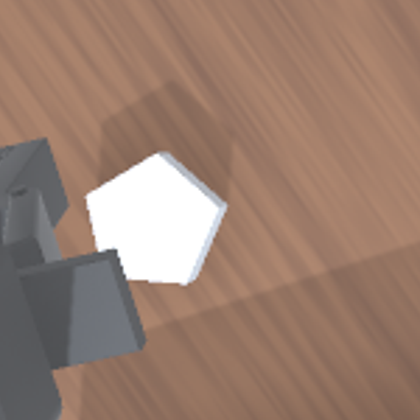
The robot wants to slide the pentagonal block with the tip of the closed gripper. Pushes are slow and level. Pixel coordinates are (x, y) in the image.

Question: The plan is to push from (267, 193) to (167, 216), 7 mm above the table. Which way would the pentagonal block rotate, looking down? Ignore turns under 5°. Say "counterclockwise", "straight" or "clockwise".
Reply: straight
